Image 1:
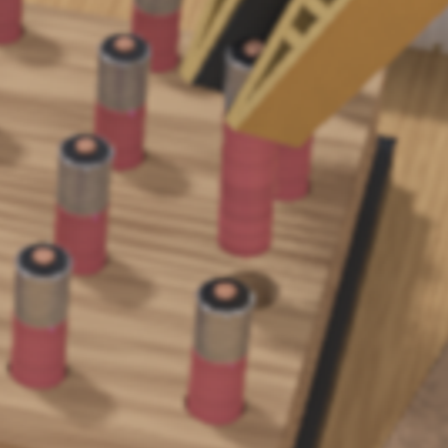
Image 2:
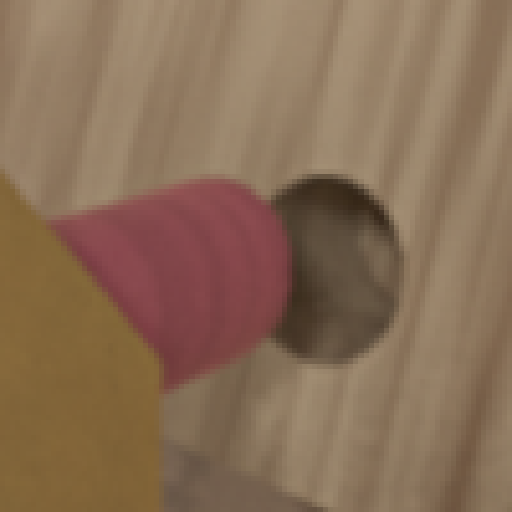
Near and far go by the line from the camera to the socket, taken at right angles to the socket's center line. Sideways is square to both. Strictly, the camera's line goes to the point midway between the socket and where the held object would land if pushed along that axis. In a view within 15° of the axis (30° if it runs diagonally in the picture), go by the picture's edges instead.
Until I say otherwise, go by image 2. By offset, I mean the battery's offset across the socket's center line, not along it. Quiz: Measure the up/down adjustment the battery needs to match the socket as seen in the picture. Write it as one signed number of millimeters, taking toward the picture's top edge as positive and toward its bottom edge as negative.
-2.4 mm

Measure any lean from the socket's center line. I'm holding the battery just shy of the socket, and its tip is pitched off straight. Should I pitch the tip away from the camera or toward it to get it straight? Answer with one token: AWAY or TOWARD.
TOWARD
